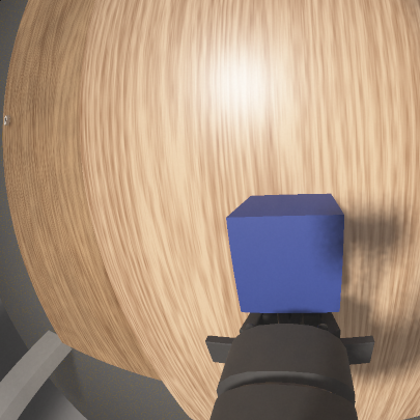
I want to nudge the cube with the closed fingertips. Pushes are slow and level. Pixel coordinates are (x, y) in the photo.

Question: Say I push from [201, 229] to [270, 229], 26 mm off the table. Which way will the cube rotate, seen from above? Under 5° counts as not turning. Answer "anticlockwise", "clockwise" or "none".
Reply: clockwise

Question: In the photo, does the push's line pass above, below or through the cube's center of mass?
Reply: Above it

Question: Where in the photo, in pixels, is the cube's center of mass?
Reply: [289, 248]
